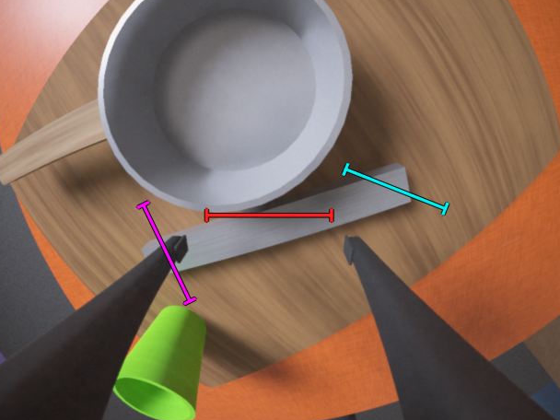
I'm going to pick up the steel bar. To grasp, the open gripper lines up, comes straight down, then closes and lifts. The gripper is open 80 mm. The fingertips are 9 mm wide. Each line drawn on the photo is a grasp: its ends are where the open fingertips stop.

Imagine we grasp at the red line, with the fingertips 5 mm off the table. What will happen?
A finger hits the steel bar on the way in.
